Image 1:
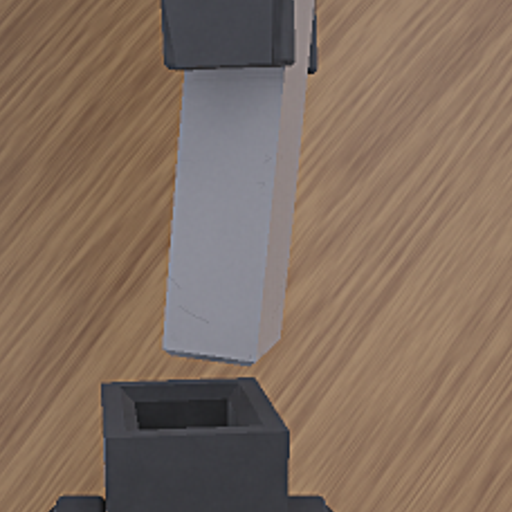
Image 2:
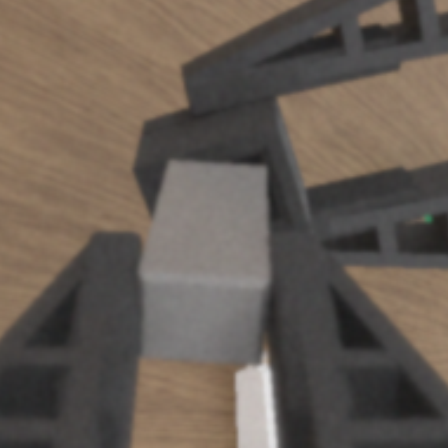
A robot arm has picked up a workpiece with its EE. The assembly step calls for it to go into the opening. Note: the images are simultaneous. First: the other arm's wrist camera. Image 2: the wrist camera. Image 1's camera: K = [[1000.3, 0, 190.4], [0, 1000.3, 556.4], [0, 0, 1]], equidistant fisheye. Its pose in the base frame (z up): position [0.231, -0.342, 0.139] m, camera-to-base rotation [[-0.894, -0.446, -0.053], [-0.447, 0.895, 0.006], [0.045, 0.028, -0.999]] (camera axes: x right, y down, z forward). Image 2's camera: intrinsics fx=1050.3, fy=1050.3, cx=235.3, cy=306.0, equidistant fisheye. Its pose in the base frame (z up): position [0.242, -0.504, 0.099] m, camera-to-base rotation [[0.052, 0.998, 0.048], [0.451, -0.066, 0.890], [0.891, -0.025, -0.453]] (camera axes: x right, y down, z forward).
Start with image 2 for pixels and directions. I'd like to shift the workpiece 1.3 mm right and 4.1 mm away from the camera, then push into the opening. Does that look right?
Not yet. Tilt the workpiece's back end 5° away from the camera, pivoting on its leading end. Turn it 21° counterclockwise, as seen from its back end. Then make that move, and slide it straight in.
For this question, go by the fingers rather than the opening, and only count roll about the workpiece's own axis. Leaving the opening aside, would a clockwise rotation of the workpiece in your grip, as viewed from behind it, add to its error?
Yes
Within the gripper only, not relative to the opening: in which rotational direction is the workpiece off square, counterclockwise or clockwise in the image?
Clockwise
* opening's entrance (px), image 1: x=187, y=404
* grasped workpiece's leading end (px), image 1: x=223, y=350
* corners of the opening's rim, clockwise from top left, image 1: x=133, y=389, x=228, y=386, x=246, y=421, x=140, y=425
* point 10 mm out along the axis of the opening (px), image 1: x=186, y=320
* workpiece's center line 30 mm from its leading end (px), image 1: x=247, y=89
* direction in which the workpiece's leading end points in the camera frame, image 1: [-0.08, 0.91, 0.41]
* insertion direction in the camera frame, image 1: [0.01, 0.91, 0.42]
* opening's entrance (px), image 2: x=224, y=204
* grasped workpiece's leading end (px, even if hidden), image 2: x=215, y=195
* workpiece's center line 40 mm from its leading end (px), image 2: x=203, y=301
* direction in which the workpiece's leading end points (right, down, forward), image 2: [0.02, -0.40, 0.92]
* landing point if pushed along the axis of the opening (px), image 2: x=216, y=179
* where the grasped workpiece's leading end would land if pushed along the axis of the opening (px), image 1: x=223, y=403
